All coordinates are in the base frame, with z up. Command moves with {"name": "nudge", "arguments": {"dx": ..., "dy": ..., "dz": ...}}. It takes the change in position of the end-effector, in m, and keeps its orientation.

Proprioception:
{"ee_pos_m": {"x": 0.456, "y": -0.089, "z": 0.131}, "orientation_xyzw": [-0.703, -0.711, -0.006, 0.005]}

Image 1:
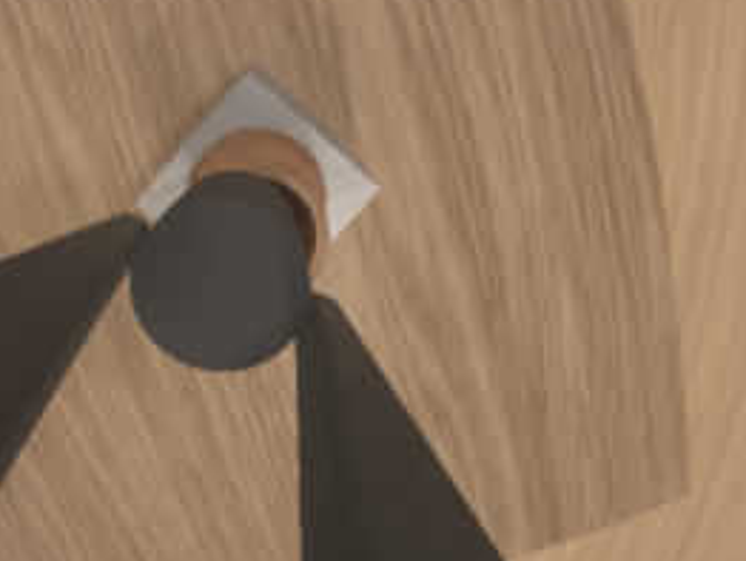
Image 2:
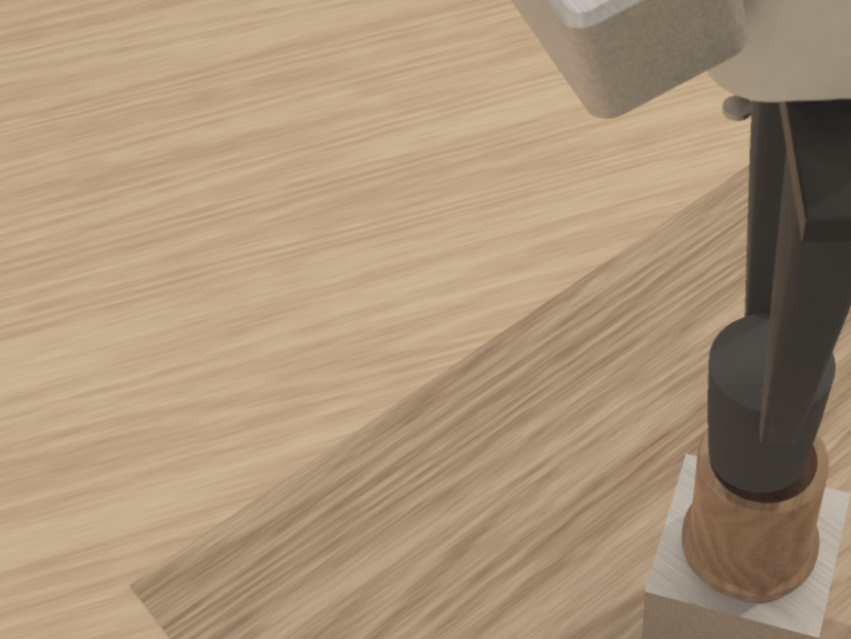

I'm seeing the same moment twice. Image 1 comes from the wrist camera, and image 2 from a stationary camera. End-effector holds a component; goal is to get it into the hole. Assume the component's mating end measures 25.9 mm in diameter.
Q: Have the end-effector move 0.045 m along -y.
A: {"name": "nudge", "arguments": {"dx": 0.000, "dy": -0.045, "dz": 0.000}}
